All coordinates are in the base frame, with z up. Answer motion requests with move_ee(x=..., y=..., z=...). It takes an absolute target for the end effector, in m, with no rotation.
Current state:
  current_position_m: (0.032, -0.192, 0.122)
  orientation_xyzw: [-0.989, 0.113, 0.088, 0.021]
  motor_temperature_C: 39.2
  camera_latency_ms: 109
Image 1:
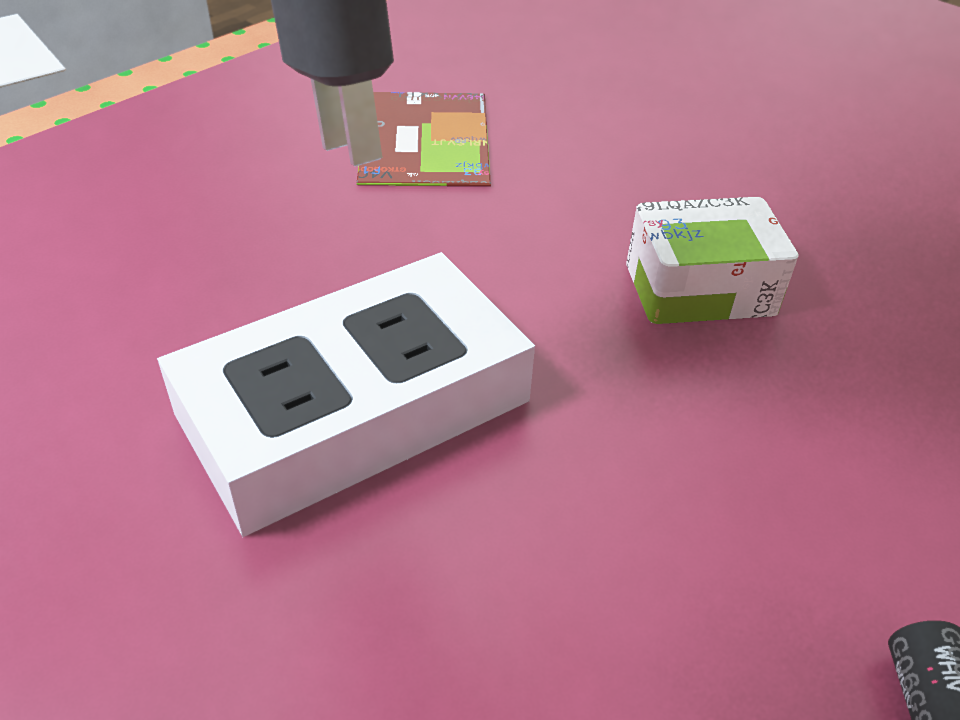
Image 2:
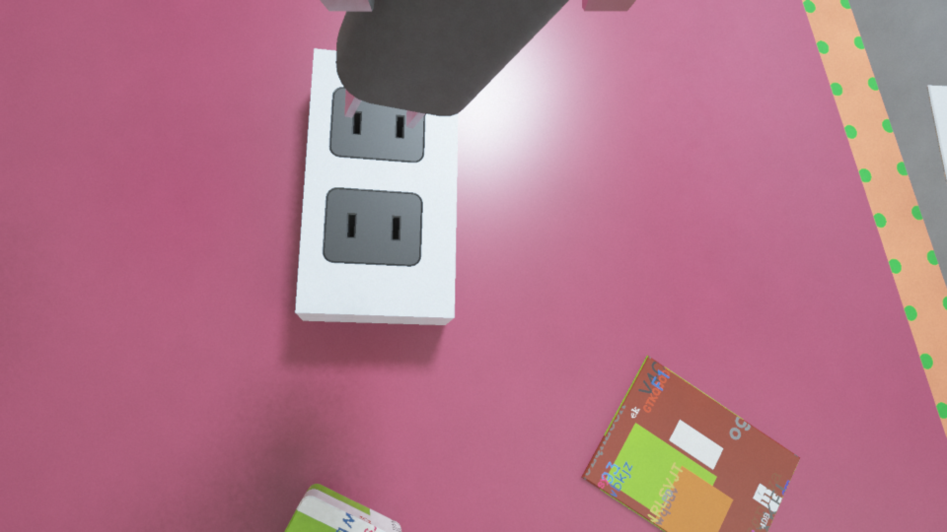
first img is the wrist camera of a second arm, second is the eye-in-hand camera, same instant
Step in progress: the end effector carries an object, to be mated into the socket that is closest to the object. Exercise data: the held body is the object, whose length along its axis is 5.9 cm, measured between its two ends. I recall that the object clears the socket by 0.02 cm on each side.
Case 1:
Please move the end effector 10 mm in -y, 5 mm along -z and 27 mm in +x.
move_ee(x=0.059, y=-0.202, z=0.117)
